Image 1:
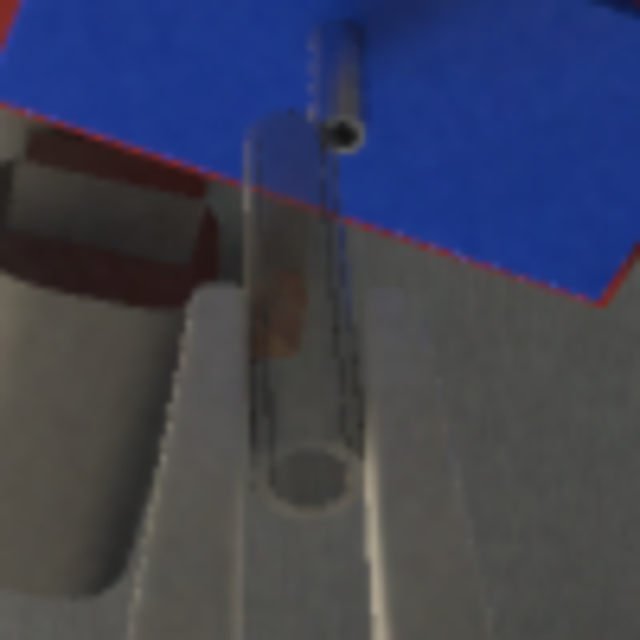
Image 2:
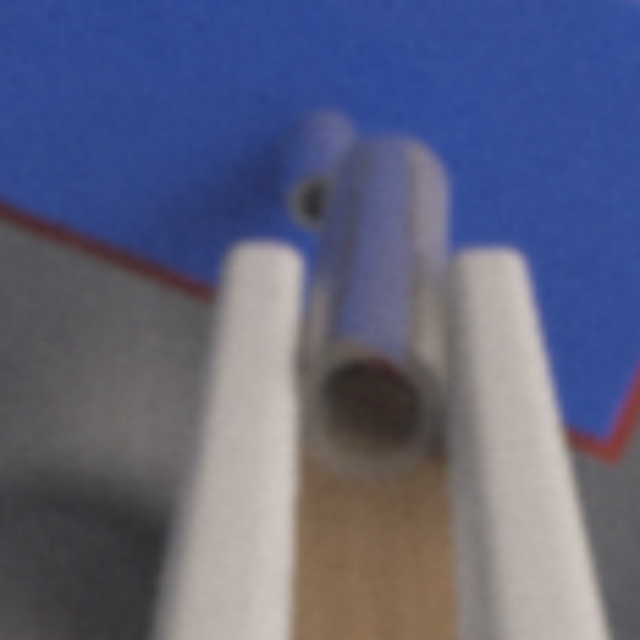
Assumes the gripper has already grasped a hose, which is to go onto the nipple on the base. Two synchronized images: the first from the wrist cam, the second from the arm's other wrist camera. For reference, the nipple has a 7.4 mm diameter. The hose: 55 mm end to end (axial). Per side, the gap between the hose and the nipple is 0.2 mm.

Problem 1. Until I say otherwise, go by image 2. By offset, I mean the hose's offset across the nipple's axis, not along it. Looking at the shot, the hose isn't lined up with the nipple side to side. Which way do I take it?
Left
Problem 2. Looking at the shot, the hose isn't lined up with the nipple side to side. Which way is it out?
Right
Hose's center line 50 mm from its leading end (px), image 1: (308,444)
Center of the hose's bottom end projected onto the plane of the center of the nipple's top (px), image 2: (386,189)
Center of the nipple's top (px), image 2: (319,203)
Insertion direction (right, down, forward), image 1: [0.02, -0.55, 0.84]
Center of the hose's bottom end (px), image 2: (386,191)
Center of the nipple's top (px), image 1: (342,135)
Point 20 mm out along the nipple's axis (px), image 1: (345,239)
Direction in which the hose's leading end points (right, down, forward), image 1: [-0.02, -0.55, 0.84]
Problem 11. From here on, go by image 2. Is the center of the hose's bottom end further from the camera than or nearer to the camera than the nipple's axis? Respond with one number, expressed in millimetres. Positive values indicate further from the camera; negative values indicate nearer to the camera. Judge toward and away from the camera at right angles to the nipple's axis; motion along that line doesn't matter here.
-1.3
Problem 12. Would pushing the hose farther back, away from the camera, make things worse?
No
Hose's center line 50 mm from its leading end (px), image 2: (370,385)
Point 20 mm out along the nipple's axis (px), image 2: (316,271)
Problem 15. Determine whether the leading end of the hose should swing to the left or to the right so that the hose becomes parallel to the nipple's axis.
Left
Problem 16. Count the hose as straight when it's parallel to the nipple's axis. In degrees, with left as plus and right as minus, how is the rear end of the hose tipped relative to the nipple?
+2°
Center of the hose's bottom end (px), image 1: (289,147)
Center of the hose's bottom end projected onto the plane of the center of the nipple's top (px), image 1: (289,144)
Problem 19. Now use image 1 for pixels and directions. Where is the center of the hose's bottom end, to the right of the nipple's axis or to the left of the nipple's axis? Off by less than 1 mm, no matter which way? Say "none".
Left
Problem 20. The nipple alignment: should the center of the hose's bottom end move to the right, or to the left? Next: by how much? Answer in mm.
Right, 6.4 mm
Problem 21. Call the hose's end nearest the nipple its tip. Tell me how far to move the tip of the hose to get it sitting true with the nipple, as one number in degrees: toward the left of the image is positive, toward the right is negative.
-2°
